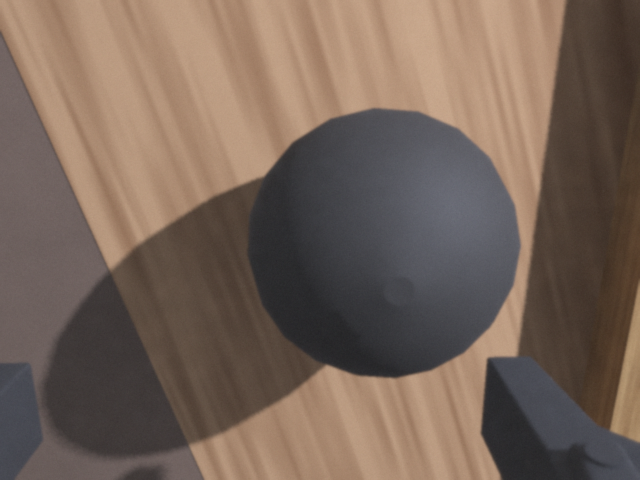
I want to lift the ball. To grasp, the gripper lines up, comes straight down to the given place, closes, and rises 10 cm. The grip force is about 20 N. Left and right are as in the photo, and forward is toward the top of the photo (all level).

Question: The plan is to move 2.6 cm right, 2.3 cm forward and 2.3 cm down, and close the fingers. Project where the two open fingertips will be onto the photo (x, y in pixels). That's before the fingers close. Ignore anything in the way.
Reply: [196, 246] and [582, 242]

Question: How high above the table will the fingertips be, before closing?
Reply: 3.7 cm

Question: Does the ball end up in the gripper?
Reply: Yes
